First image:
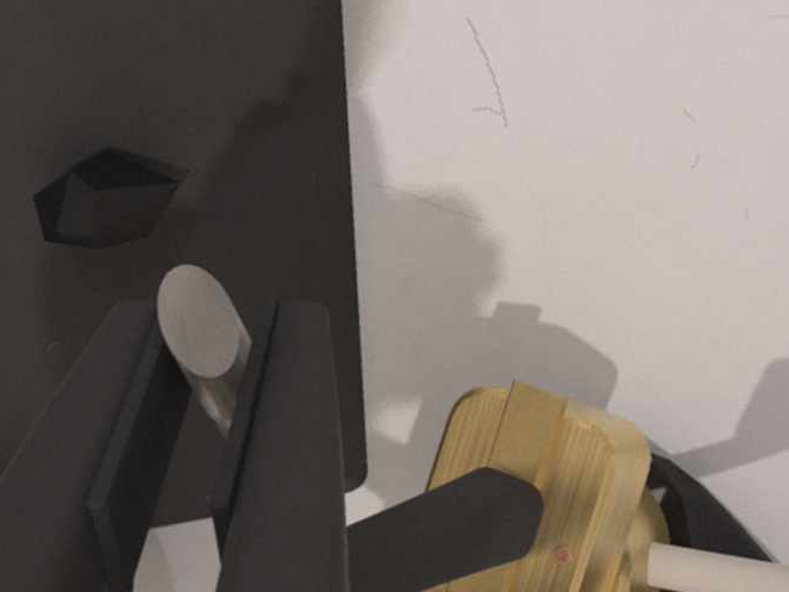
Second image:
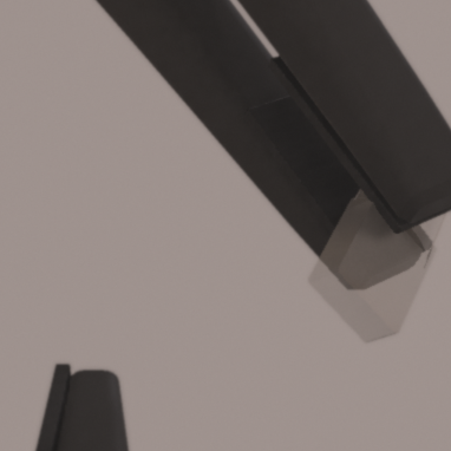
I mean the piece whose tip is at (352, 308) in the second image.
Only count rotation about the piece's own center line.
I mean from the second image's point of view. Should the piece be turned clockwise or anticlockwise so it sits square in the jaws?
anticlockwise
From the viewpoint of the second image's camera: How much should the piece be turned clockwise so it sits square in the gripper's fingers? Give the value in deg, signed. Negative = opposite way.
-25
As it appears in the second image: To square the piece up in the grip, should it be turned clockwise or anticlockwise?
anticlockwise
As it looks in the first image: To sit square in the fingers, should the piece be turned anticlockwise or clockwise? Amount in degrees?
clockwise, 25°
